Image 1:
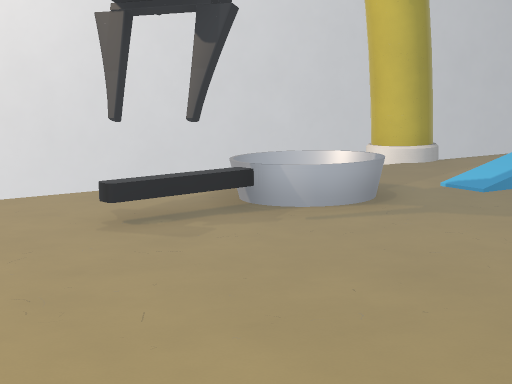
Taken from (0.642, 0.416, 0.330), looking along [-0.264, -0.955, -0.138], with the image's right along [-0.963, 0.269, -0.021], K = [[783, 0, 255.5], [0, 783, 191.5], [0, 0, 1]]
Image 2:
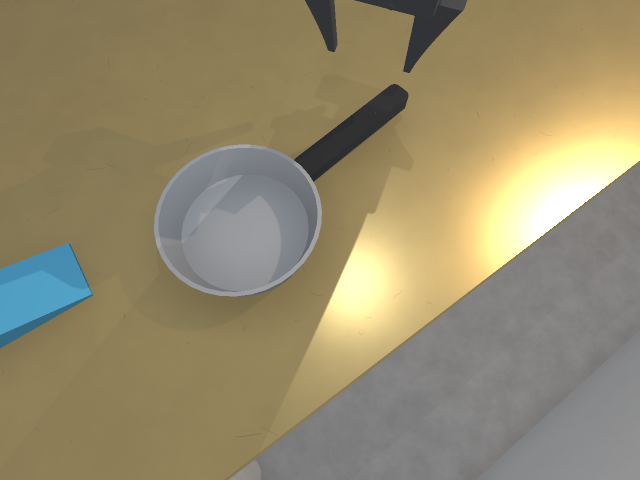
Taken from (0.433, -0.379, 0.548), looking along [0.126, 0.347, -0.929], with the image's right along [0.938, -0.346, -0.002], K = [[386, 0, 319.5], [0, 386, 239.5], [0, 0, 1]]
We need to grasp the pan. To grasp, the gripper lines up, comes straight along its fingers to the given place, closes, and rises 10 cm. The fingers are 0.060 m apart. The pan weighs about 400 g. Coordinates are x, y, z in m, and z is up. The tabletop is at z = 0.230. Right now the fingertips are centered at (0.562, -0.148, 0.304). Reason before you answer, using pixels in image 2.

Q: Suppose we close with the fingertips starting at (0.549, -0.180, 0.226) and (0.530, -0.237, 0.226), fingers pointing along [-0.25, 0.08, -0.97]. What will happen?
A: Open fingertips: (360, 148) and (365, 202)
Their height above the table: -0.004 m
Way in: a finger hits the pan at (378, 121).
Answer: A finger hits the pan on the way in.
